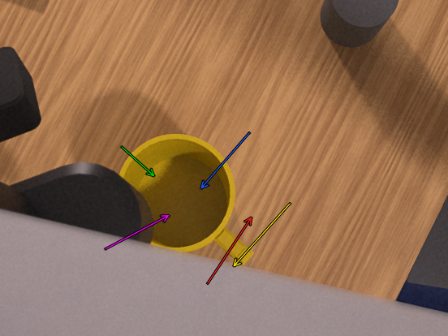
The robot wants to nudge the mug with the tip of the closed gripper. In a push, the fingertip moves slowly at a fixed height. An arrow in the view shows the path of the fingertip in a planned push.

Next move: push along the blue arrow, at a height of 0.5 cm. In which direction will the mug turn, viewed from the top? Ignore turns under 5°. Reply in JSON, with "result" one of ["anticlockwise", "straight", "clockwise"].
{"result": "straight"}
